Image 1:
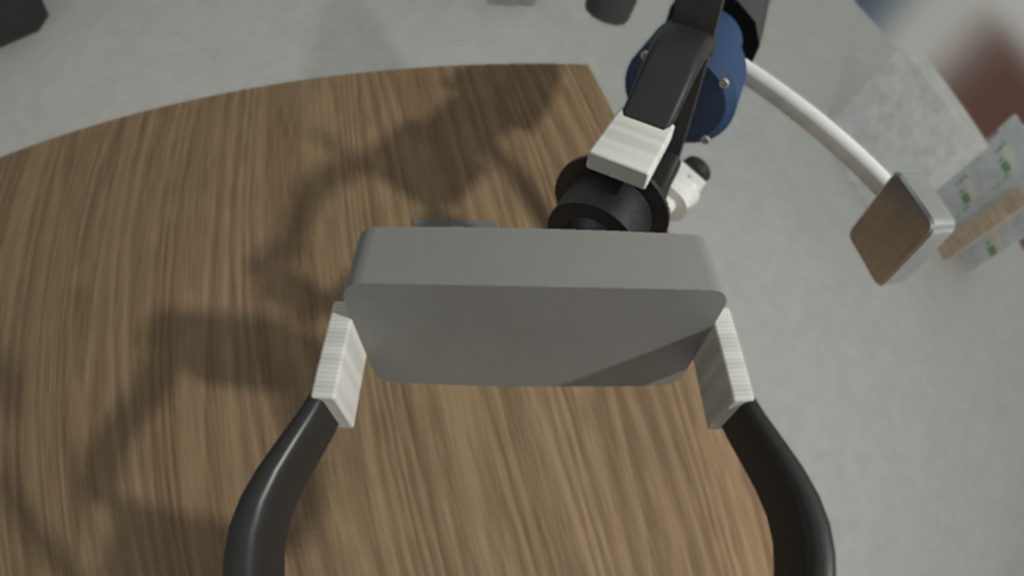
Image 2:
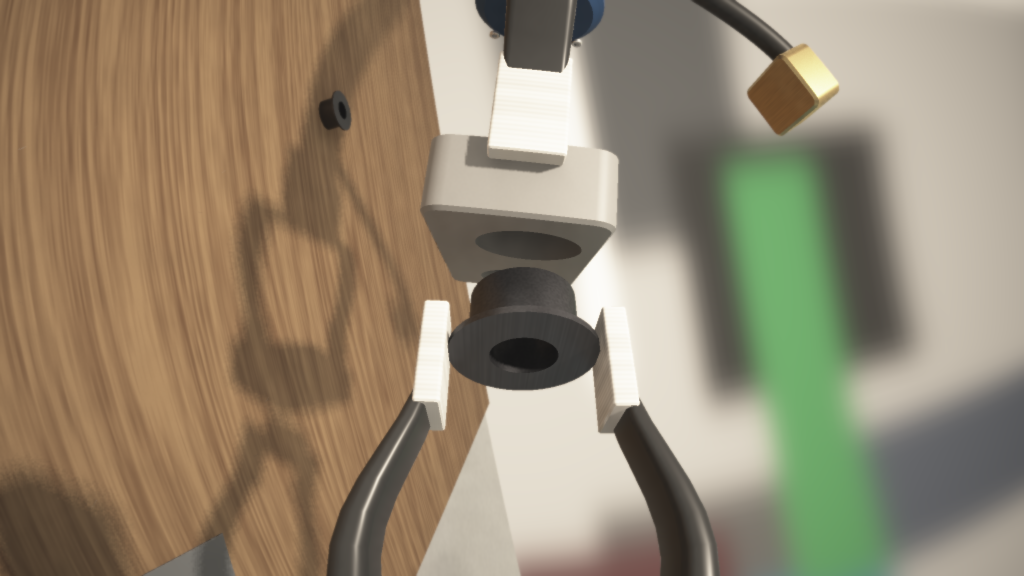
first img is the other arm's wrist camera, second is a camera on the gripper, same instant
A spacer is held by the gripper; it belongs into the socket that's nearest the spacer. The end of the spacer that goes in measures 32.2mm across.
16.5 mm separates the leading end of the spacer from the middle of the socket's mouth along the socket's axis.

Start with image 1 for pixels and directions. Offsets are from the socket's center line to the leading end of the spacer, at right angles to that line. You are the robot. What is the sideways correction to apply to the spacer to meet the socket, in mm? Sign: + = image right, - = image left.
+2.8 mm
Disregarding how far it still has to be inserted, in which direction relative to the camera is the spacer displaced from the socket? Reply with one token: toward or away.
toward
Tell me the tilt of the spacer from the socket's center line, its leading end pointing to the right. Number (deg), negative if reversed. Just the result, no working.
-29
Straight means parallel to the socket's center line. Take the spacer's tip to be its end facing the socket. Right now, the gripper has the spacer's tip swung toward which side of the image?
Left
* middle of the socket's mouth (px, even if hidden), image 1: [605, 279]
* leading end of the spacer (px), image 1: [590, 241]
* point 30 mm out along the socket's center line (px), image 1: [594, 214]
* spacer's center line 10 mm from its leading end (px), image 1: [602, 222]
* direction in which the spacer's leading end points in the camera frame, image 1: [-0.49, 0.71, -0.50]
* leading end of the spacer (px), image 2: [523, 301]
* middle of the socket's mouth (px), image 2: [528, 247]
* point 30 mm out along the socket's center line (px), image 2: [519, 344]
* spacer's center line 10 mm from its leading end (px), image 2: [523, 328]
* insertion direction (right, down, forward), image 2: [0.10, -0.98, 0.17]
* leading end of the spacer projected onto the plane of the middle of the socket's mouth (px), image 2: [527, 249]
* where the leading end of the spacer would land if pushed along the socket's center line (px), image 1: [596, 279]
